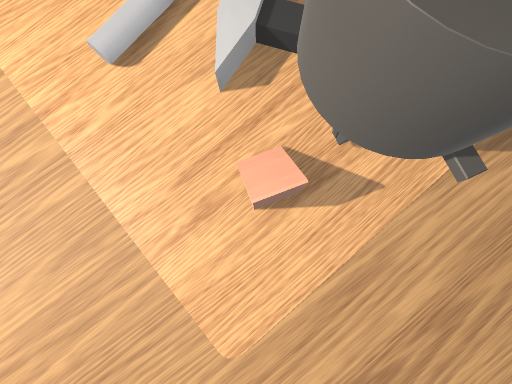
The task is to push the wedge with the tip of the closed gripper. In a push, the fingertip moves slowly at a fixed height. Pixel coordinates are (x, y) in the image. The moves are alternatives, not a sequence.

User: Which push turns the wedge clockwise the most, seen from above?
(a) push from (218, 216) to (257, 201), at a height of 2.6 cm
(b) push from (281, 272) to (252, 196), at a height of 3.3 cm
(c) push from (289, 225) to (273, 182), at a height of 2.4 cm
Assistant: (b)

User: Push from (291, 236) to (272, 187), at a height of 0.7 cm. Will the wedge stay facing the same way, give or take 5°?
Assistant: Yes.
